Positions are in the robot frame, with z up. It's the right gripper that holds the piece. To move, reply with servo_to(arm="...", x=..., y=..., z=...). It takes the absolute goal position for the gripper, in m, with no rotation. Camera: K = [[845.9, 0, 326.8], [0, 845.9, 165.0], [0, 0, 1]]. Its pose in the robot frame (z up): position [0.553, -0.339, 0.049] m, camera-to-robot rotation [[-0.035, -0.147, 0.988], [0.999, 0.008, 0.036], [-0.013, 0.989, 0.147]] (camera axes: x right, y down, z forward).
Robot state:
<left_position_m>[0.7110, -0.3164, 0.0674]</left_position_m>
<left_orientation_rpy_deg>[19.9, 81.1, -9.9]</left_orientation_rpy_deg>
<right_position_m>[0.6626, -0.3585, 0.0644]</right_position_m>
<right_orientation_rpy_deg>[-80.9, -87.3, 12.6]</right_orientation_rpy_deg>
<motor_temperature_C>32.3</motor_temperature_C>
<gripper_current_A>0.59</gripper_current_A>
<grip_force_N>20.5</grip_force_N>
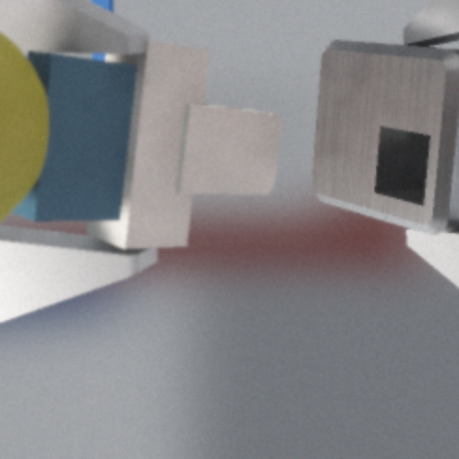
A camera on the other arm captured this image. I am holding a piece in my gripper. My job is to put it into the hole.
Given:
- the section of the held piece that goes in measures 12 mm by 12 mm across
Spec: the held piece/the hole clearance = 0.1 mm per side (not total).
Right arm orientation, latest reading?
[-80.9, -87.3, 12.6]
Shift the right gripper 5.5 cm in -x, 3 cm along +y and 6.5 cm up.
servo_to(arm="right", x=0.6076, y=-0.3285, z=0.1294)
